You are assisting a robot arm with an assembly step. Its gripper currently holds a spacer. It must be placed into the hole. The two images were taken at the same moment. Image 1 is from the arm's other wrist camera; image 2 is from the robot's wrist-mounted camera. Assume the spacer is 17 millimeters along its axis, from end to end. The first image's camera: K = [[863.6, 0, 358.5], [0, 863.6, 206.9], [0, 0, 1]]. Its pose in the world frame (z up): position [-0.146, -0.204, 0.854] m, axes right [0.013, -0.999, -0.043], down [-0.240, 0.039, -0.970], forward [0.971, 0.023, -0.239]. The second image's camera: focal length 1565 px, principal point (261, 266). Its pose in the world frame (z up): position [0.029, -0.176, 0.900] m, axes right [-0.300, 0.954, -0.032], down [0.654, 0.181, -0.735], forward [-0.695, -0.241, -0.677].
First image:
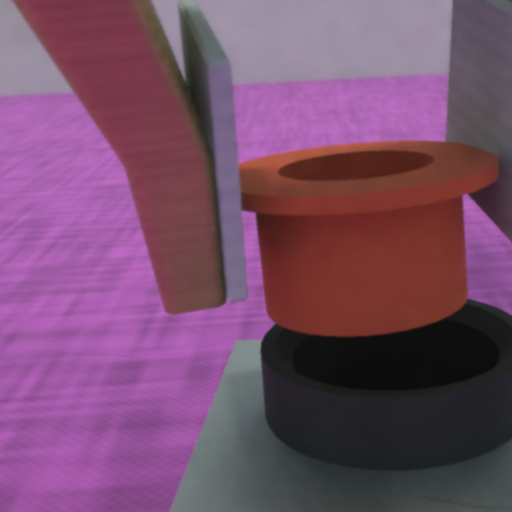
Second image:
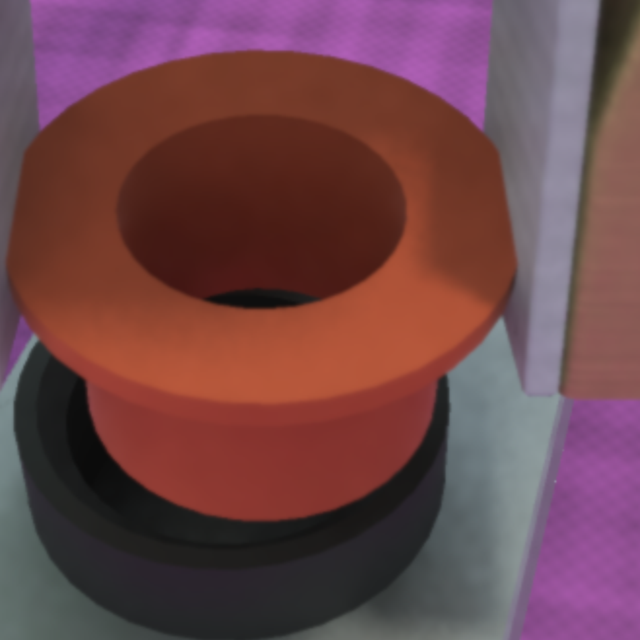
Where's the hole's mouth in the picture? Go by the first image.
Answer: (394, 337)

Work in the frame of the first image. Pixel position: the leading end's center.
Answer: (367, 298)

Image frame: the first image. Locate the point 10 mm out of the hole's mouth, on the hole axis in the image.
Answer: (391, 259)

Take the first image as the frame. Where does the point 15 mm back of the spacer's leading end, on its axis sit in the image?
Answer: (357, 180)

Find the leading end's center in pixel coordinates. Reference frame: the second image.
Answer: (261, 380)

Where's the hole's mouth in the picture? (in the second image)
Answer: (231, 391)

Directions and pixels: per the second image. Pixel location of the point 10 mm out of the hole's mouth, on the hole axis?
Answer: (224, 296)

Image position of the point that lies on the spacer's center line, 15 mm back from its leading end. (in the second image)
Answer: (261, 227)

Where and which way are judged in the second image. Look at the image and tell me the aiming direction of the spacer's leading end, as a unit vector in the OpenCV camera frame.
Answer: [0.00, 0.72, 0.70]

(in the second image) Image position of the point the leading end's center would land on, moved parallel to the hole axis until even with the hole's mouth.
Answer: (263, 420)

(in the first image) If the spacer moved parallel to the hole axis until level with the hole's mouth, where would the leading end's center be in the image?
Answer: (368, 331)

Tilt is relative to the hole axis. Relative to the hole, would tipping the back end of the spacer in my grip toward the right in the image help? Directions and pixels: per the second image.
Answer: No

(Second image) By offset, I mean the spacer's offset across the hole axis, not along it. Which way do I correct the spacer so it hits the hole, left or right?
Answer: left

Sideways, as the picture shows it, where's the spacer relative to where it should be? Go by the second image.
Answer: Too far right

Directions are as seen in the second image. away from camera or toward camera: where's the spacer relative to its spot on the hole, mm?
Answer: toward camera, 3.1 mm

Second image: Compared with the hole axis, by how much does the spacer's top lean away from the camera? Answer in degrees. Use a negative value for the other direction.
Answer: -2

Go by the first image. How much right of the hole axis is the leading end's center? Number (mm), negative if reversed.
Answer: -3.2

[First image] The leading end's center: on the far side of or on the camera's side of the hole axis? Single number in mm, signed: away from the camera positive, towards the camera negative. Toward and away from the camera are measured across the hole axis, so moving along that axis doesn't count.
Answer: 2.2

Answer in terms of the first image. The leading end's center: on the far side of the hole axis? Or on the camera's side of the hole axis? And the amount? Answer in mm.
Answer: Far side, 2.2 mm
